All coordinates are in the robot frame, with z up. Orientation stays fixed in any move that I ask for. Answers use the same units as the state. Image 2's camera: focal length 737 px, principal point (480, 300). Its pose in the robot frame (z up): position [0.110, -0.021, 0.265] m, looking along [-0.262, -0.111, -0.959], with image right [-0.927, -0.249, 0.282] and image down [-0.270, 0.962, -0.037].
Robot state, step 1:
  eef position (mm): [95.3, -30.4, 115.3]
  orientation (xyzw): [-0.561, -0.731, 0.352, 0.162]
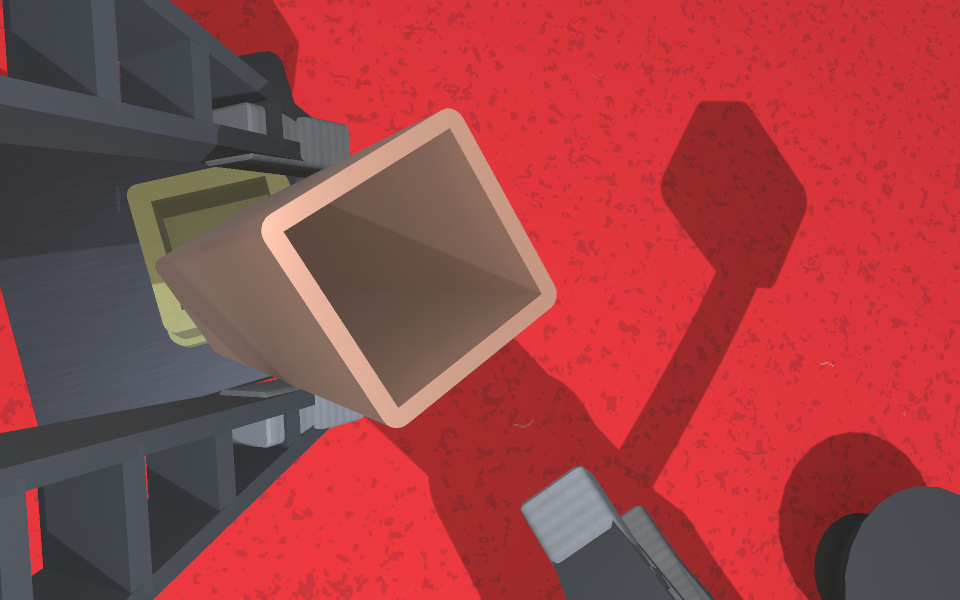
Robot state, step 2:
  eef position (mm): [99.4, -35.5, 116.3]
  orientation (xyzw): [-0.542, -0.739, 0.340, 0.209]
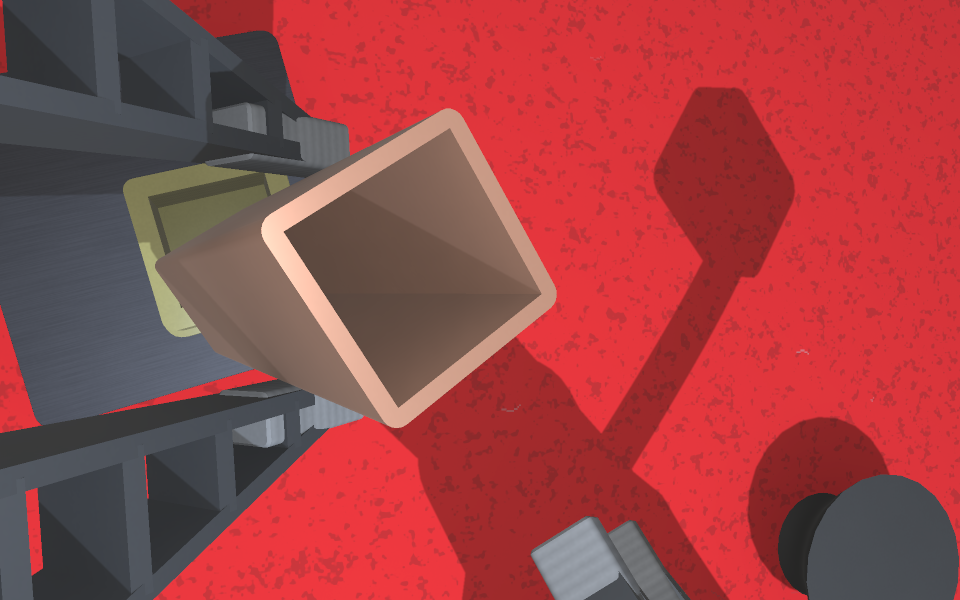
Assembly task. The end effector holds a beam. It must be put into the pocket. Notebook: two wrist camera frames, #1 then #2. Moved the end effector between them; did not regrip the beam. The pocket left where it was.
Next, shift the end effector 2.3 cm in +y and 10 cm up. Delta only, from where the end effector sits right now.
[0.0, 23.0, 100.0]
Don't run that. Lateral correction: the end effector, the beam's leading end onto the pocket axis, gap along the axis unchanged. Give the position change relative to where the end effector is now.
[6.3, -10.8, 0.0]
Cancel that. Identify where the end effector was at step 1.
[95.3, -30.4, 115.3]
